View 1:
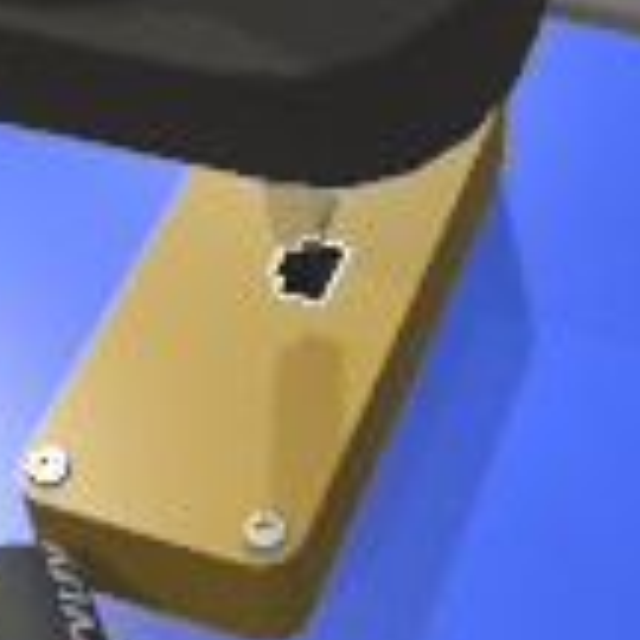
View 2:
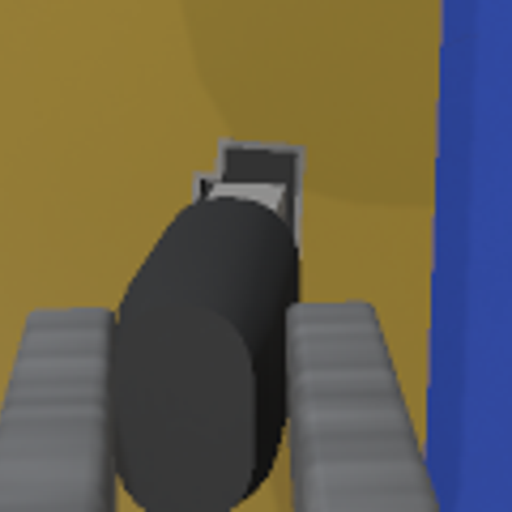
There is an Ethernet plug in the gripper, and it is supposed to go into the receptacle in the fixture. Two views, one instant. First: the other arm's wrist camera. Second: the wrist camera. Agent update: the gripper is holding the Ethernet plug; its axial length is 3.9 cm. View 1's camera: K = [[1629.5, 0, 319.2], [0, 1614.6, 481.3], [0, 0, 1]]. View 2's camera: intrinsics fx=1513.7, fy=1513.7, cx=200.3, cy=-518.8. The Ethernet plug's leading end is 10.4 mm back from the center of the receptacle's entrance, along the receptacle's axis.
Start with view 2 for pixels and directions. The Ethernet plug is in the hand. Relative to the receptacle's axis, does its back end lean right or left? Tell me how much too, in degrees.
Left, 6 degrees
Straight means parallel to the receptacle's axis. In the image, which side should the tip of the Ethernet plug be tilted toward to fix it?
Left
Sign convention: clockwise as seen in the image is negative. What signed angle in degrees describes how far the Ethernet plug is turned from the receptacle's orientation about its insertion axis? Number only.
5
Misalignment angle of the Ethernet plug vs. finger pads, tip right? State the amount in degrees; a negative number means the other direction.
9
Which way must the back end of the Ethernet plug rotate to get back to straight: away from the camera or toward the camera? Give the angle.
Away from the camera, 3°
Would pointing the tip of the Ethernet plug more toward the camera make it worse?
No
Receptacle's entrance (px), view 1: [312, 270]
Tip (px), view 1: [308, 226]
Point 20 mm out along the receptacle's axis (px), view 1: [308, 183]
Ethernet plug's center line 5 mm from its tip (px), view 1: [304, 202]
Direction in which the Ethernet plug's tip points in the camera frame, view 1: [0.11, 0.63, 0.77]
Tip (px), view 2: [252, 250]
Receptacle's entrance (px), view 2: [257, 215]
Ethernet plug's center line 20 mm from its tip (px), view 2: [222, 319]
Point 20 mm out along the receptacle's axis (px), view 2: [255, 286]
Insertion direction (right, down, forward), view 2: [0.05, 0.17, 0.98]
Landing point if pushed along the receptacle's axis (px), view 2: [253, 215]
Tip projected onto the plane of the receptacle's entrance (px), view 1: [310, 270]
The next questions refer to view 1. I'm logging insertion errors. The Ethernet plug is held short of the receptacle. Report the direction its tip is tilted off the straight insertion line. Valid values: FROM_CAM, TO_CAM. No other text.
TO_CAM
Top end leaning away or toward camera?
away
